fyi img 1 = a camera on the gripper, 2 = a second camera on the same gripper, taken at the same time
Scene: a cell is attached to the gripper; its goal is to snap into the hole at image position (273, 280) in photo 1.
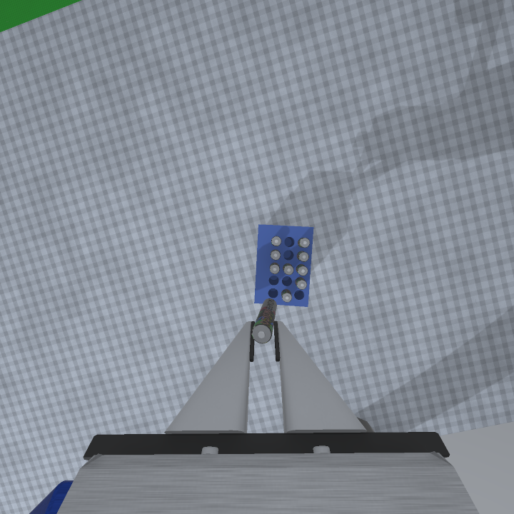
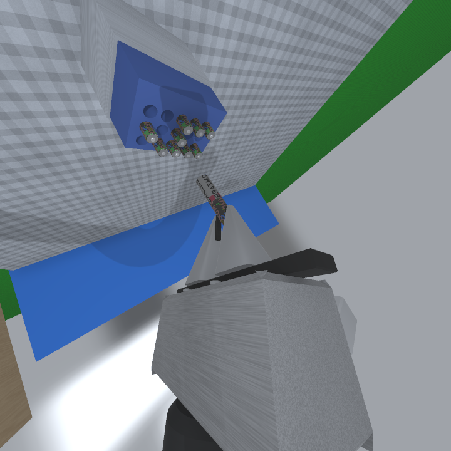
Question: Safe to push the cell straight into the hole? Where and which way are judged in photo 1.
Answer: No. Swing the cell's back end 4.7° right, pivoting on its tip. Move the cell 3.5 mm right and 4.4 mm up in the image. Then guide it straight in.
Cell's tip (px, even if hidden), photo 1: [269, 305]
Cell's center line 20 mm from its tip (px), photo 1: [266, 315]
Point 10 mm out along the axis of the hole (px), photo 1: [273, 282]
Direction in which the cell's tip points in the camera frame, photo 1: [0.13, -0.06, 0.99]
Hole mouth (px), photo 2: [167, 116]
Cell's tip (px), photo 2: [201, 179]
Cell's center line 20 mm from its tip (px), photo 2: [215, 199]
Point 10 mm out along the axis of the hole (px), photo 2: [172, 124]
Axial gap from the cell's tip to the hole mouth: 69.5 mm
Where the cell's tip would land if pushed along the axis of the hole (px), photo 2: [163, 111]
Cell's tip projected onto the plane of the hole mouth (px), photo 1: [270, 284]
